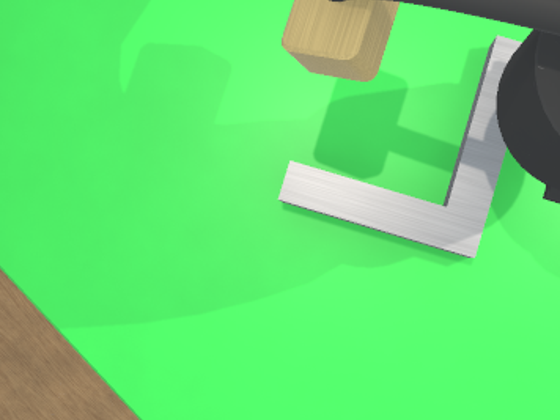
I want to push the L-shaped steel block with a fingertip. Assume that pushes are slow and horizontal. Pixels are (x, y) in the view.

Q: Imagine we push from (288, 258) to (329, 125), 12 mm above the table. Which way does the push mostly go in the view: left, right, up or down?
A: up

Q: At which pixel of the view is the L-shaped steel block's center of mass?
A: (431, 172)

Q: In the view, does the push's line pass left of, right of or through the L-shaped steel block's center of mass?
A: Left of it

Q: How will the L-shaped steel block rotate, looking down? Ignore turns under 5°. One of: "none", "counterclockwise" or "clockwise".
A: clockwise
